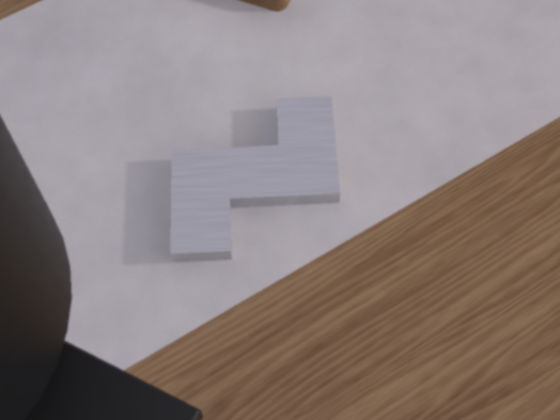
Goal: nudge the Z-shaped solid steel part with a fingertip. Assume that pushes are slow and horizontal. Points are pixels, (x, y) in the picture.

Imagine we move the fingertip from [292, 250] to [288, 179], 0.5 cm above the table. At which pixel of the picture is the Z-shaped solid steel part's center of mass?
[254, 176]

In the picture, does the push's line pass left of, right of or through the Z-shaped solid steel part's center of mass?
Right of it

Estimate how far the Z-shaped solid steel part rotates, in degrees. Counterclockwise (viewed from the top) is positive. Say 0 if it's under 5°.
22
